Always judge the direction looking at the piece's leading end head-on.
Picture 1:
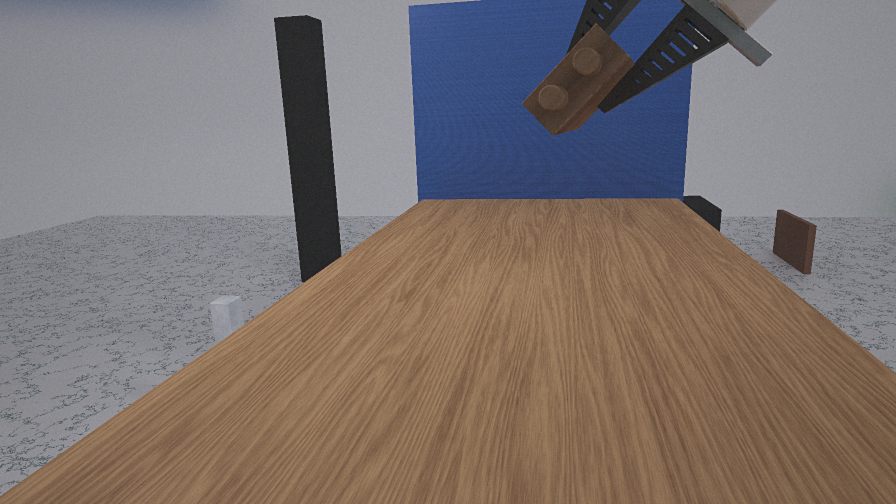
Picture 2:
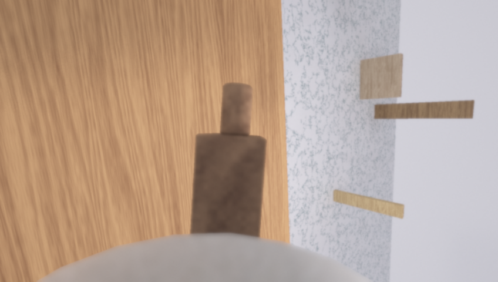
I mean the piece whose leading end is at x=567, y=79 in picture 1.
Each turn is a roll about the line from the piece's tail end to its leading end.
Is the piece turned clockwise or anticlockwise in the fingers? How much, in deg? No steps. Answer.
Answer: 3.0° clockwise

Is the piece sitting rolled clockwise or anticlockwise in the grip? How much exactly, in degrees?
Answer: 3.0° clockwise
